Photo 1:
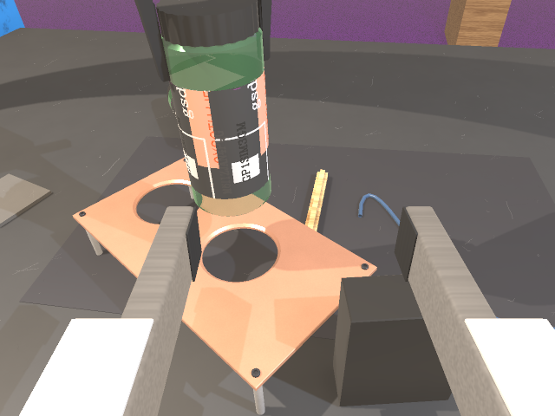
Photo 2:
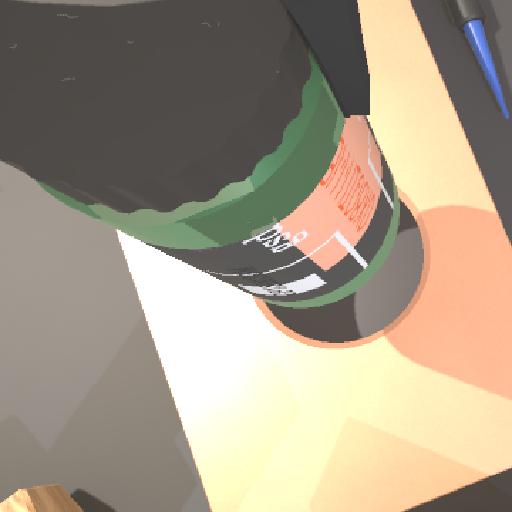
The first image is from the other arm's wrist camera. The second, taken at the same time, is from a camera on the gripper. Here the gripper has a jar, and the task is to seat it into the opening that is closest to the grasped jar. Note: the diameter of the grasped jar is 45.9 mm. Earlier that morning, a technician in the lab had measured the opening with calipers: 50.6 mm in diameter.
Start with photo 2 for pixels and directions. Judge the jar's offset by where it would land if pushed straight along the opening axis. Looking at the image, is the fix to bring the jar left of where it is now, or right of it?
The fix is to bring it left.
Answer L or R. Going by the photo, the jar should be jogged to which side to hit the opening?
L
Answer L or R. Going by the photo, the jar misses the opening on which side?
R
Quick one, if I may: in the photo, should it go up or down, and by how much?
Down, 1.6 mm
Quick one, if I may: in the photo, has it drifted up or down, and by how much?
Up, 1.6 mm
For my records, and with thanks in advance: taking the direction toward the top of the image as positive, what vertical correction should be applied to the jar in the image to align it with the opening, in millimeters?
-1.6 mm
